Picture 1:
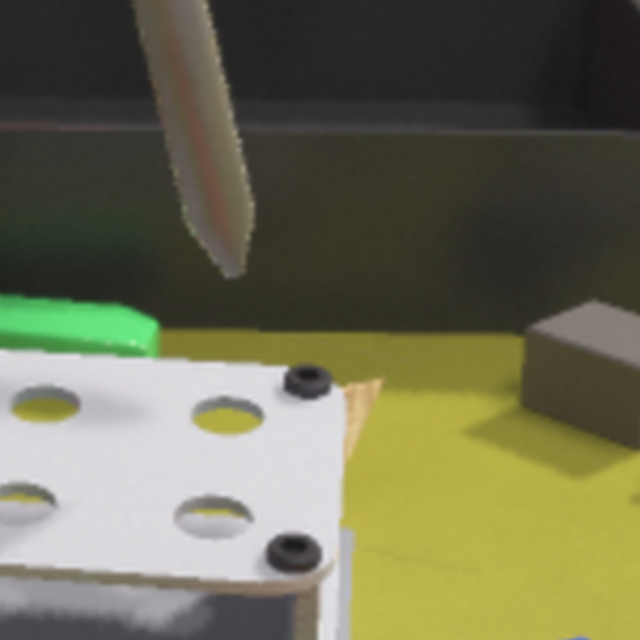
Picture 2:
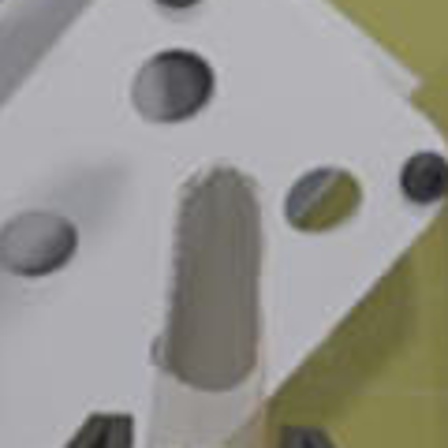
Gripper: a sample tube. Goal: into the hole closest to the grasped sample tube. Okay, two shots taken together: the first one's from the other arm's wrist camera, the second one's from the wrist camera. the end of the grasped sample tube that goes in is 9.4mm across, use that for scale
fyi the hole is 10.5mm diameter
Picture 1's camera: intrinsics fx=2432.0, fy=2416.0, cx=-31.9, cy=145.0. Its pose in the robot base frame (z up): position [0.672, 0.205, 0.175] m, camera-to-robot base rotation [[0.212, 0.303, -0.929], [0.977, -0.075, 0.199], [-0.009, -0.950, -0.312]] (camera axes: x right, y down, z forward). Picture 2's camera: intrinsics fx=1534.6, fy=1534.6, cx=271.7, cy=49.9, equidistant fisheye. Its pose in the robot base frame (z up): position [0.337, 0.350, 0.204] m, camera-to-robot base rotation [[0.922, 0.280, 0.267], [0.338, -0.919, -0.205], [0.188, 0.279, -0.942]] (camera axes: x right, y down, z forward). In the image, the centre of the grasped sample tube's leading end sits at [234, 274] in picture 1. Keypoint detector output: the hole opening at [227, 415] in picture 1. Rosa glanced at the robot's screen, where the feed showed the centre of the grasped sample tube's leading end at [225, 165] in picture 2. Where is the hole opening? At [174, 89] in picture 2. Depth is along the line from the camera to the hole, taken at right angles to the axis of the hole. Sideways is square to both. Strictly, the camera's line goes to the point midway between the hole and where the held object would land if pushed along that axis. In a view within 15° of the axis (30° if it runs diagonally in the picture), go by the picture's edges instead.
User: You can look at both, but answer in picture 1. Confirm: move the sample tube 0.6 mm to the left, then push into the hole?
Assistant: No. Swing the sample tube's rear end 14 deg to the right and 10 deg toward the viewer, pivoting on its leading end. Then make that move, and push it straight in.
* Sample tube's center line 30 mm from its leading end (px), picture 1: [184, 65]
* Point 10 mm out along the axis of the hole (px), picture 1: [228, 353]
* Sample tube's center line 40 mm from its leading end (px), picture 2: [208, 405]
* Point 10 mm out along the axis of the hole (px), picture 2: [193, 123]
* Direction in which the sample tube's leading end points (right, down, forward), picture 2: [0.01, -0.43, 0.90]
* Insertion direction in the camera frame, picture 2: [-0.27, -0.35, 0.90]
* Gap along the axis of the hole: 22.5 mm
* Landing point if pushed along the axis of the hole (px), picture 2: [178, 86]
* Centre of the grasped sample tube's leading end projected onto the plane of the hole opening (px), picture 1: [231, 416]
